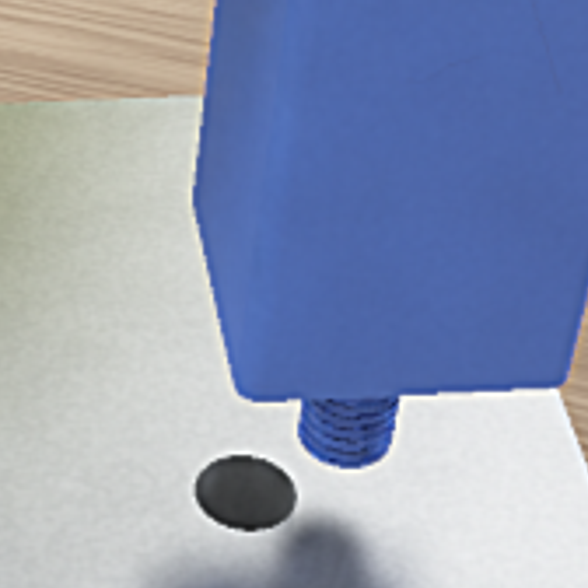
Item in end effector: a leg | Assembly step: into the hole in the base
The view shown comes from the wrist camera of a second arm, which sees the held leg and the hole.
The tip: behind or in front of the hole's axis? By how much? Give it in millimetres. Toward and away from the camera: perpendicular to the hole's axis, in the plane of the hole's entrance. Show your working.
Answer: Tip at [344, 436], hole at [245, 492]
Gap along the axis ≈ 6.7 mm
Pushed straight in, it lands at [334, 491]
Its miss has a component of 15.8 px away from the viewer
Scale that way ≈ 8.68 px/mm
Offset = 15.8 / 8.68 = 1.8 mm
Answer: behind, 1.8 mm

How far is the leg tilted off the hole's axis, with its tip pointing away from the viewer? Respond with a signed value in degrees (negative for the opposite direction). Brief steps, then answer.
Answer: Tip at [344, 436]
30 mm back along its center line: [395, 147]
If it were straight, that would be at [396, 149]
The difference has a component of 2.0 px away from the viewer
At about 8.46 px/mm, that's 2.0 / 8.46 = 0.2 mm
Its tail end leans asin(0.2 / 30) = 0° that way
Answer: 0

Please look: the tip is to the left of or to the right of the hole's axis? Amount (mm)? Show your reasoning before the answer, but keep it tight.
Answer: Tip at [344, 436], hole at [245, 492]
Gap along the axis ≈ 6.7 mm
Pushed straight in, it lands at [334, 491]
Its miss has a component of 87.3 px to the right
Scale that way ≈ 11.96 px/mm
Offset = 87.3 / 11.96 = 7.3 mm
Answer: right, 7.3 mm

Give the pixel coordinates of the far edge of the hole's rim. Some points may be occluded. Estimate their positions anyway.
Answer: [252, 455]

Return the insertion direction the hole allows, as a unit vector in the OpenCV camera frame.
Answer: [-0.01, 0.72, 0.69]

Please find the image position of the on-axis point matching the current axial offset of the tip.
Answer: [253, 437]
